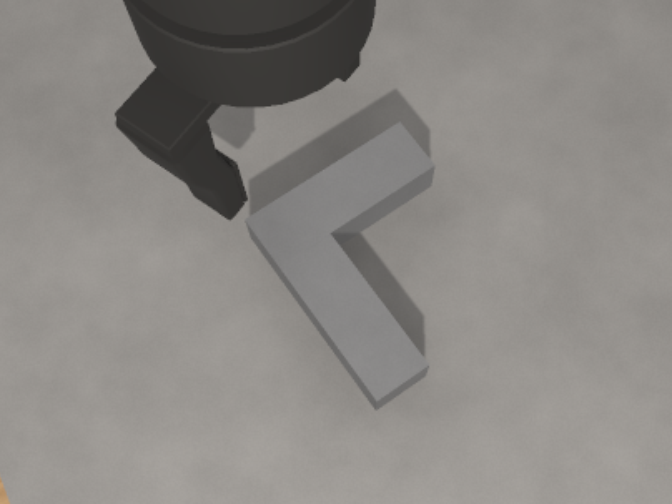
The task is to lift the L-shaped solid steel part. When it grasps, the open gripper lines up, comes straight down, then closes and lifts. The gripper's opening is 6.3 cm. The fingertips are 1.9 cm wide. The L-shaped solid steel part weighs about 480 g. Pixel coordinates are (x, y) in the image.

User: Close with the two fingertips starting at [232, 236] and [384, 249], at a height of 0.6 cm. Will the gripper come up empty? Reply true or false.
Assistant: false
